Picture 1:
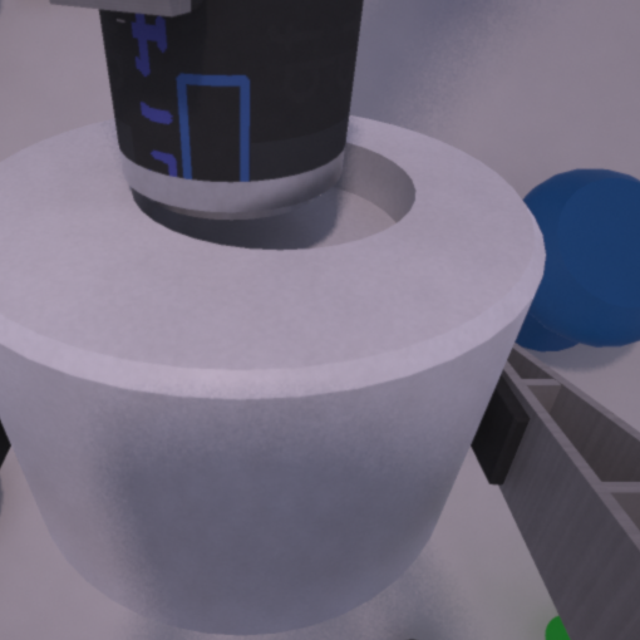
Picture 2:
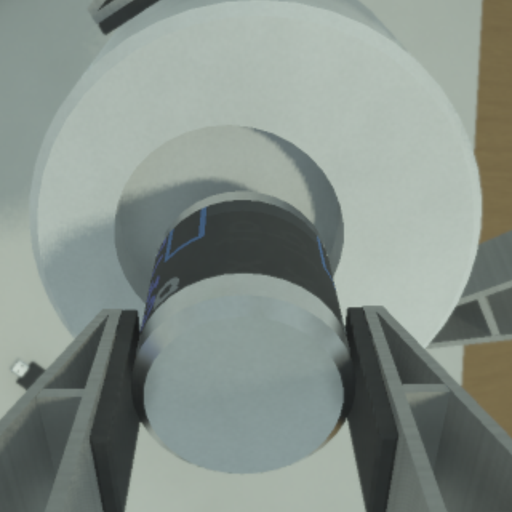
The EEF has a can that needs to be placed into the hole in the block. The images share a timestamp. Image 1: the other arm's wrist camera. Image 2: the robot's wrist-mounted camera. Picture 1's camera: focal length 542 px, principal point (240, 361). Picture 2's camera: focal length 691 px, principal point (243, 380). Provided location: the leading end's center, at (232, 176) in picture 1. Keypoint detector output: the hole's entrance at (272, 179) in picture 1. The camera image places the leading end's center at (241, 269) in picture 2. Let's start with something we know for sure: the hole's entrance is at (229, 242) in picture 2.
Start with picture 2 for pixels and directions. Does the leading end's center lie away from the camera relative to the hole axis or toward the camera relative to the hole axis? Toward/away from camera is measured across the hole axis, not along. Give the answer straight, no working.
away
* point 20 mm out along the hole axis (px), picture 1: (278, 22)
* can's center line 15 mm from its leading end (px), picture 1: (231, 64)
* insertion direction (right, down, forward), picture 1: [0.00, 0.75, 0.66]
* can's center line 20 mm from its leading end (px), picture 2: (242, 327)
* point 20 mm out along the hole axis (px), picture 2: (227, 297)
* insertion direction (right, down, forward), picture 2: [-0.01, -0.60, 0.80]
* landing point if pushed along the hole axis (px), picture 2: (241, 269)
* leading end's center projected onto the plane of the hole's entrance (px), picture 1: (232, 178)
